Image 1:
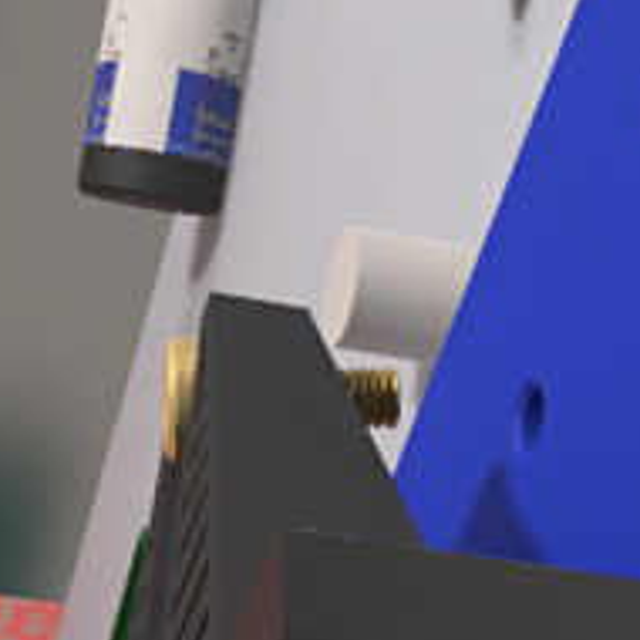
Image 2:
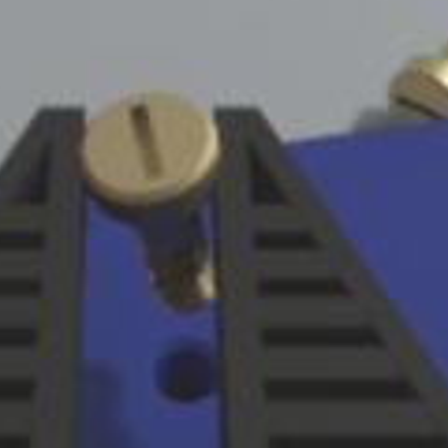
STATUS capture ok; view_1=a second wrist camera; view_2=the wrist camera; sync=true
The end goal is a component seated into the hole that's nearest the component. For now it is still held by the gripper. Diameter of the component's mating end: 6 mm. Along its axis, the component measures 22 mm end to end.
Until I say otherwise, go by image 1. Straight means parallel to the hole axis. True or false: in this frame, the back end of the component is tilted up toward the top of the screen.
False
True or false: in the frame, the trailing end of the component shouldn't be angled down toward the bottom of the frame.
True
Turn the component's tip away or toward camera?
away
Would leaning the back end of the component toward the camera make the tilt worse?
No
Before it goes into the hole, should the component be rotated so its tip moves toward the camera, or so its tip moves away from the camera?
It should be rotated so its tip moves away from the camera.
